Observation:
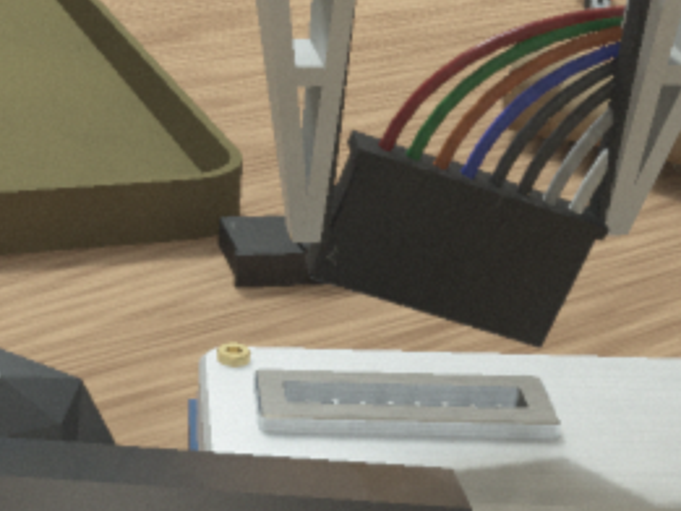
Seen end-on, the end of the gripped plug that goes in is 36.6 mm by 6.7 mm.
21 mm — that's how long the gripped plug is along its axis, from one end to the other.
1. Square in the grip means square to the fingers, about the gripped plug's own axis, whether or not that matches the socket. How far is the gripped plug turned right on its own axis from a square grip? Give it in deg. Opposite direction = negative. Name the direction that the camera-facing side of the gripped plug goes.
-6
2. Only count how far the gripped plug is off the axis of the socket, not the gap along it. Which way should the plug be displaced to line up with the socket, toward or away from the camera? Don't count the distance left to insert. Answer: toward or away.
away
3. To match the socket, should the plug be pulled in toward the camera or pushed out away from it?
Pushed out
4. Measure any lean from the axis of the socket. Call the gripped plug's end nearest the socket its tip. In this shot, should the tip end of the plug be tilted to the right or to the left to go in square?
It should be tilted to the right.
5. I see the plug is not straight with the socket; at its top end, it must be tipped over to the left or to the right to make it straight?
It must be tipped to the left.
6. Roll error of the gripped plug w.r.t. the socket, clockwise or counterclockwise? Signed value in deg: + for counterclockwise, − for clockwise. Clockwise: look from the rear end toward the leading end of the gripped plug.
+2
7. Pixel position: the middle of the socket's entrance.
(404, 394)
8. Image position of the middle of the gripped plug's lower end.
(423, 304)
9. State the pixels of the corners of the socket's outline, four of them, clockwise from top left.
(282, 380), (520, 386), (529, 408), (286, 402)
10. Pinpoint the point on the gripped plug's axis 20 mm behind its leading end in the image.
(479, 183)
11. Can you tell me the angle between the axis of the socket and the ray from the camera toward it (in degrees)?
62°
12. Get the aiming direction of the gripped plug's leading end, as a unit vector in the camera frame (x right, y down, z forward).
[-0.34, 0.85, 0.41]
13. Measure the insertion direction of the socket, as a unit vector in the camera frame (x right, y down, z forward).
[-0.04, 0.91, 0.42]
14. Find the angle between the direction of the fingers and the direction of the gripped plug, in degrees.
17°
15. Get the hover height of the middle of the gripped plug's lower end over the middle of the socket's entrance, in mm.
17.7 mm
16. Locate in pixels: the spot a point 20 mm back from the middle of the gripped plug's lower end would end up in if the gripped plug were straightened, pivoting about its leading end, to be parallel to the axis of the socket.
(437, 175)
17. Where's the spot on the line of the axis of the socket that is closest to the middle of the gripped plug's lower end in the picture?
(416, 288)
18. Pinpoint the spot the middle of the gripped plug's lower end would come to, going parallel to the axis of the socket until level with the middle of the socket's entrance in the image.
(411, 411)
